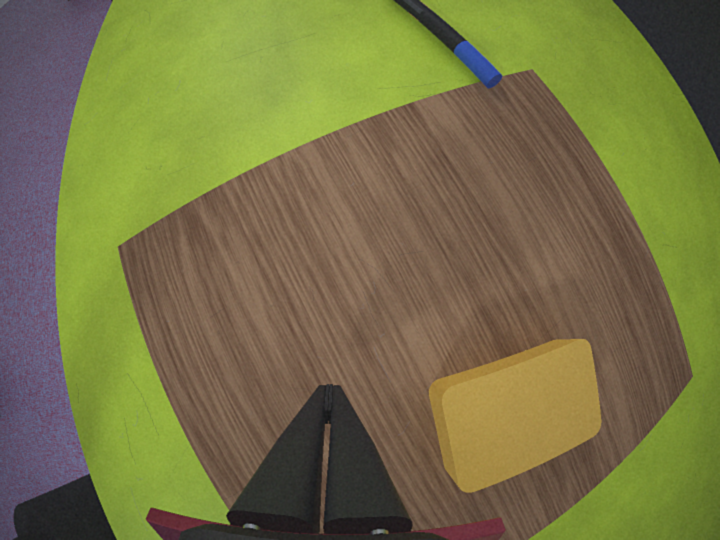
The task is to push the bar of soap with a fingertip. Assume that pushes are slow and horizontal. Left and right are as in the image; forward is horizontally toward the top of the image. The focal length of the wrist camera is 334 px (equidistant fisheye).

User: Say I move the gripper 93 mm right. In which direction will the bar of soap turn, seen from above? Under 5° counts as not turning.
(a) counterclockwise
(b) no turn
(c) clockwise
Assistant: c
